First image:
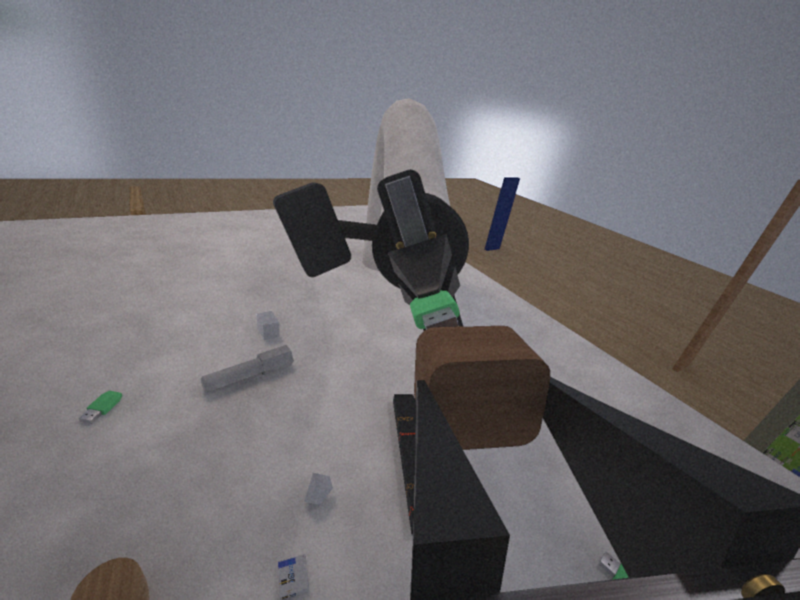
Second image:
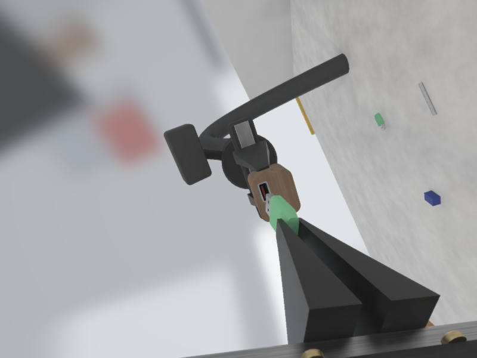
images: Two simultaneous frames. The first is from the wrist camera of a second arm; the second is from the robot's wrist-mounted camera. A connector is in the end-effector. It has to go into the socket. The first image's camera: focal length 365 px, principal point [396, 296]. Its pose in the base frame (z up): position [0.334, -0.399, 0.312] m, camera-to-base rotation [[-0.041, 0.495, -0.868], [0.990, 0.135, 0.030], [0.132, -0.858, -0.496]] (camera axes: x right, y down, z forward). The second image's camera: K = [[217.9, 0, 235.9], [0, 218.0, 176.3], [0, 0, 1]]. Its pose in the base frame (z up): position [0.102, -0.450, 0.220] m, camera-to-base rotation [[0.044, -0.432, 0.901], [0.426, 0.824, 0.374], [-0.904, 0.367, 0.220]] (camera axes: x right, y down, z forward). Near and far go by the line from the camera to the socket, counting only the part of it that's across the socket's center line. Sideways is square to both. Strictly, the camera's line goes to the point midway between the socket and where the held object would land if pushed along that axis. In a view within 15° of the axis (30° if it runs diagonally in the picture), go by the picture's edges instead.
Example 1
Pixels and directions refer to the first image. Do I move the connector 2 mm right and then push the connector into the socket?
No. That move goes the wrong way. Swing the connector's back end 6° toward the camera, pivoting on its tip. Turn it 19° counterclockwise, as seen from its back end. Move the connector 2 mm left. Then guide it straight in.
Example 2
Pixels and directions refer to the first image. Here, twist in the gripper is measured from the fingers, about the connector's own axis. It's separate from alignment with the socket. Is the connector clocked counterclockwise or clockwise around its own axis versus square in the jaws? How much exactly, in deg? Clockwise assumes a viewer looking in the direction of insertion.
0°
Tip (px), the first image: [442, 326]
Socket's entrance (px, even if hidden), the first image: [448, 348]
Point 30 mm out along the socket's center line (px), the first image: [430, 314]
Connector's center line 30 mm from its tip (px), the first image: [430, 303]
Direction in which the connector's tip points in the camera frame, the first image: [0.06, 0.26, -0.96]
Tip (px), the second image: [269, 202]
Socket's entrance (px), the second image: [265, 191]
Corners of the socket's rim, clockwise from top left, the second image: [258, 185], [265, 182], [271, 198], [264, 201]
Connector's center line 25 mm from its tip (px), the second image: [283, 220]
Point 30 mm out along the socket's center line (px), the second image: [275, 208]
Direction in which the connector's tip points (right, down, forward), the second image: [-0.17, -0.27, 0.95]
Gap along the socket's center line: 16 mm
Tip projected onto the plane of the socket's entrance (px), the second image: [264, 194]
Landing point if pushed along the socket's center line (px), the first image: [453, 345]
